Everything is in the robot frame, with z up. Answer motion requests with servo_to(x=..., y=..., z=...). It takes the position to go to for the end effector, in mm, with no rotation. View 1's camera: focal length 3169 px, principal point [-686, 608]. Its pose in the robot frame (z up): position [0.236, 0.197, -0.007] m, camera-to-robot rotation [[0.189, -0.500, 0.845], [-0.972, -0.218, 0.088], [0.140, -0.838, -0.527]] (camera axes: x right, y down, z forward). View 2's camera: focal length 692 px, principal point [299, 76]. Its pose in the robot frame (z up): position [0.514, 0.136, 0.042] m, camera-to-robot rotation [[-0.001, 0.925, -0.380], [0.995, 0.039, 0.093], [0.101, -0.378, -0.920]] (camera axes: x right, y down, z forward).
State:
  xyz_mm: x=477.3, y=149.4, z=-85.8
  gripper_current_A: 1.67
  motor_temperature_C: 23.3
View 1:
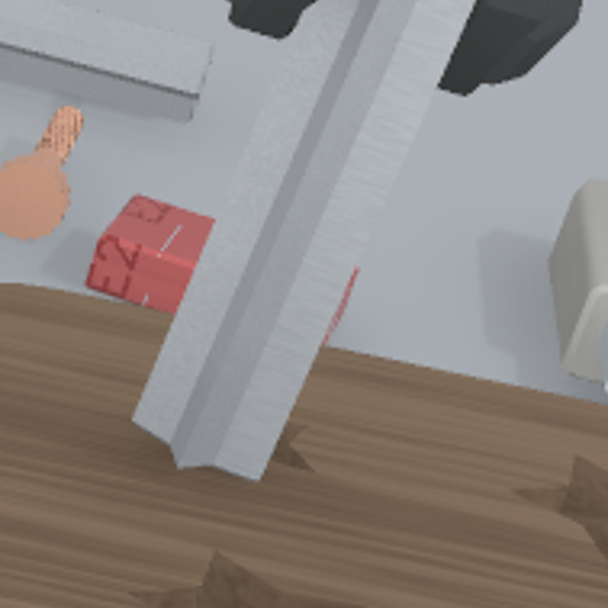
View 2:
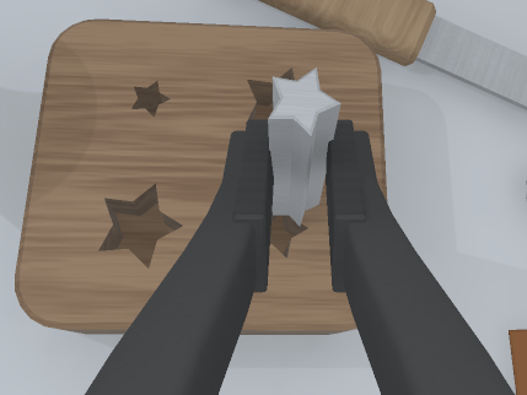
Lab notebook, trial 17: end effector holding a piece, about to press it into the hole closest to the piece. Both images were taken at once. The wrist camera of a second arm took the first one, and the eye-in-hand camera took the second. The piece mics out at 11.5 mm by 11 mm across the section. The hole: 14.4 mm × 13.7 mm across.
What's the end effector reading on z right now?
-85.8

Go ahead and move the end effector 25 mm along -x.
servo_to(x=452.3, y=149.4, z=-85.8)

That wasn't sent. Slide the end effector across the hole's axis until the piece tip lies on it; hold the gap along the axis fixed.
servo_to(x=483.2, y=145.5, z=-85.8)

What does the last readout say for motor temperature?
23.3 C
